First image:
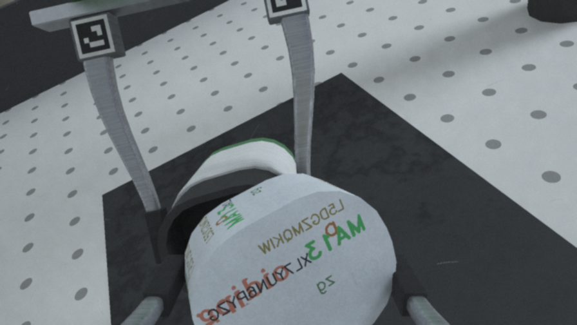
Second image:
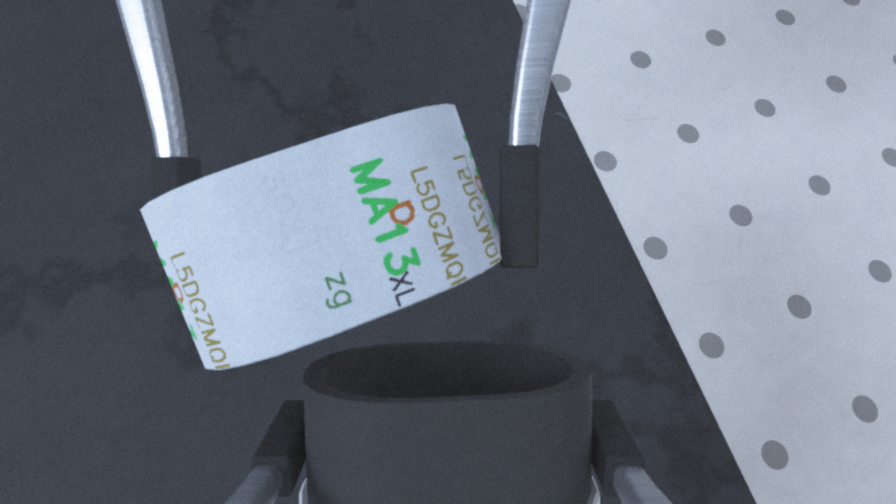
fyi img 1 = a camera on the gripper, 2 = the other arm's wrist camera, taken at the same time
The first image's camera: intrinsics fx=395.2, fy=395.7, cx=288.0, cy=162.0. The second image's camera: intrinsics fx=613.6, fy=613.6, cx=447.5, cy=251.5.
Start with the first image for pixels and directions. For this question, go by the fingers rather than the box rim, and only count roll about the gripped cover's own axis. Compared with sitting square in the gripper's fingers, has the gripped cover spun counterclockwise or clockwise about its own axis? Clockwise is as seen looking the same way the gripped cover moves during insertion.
Counterclockwise

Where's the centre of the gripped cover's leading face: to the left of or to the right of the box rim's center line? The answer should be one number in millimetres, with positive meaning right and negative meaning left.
15.9

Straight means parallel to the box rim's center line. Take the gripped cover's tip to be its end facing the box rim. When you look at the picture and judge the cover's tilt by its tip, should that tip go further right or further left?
The tip should go further right.

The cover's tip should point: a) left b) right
b

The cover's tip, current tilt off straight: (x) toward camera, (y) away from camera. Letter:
y

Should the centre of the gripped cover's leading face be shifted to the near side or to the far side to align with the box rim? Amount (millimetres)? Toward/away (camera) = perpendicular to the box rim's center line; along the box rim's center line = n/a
7.2 mm to the far side

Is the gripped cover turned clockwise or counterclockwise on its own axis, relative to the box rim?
Counterclockwise
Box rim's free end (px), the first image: (231, 244)
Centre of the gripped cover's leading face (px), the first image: (273, 250)
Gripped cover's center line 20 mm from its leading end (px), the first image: (290, 273)
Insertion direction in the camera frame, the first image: [-0.01, -0.24, 0.97]
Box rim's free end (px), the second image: (447, 366)
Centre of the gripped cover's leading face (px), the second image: (359, 303)
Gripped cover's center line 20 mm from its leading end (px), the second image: (324, 209)
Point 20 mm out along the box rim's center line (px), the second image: (445, 268)
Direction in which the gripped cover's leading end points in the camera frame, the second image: [0.33, 0.94, 0.11]
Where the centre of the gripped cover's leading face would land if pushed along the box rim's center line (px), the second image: (361, 368)
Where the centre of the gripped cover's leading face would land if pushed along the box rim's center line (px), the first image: (274, 235)
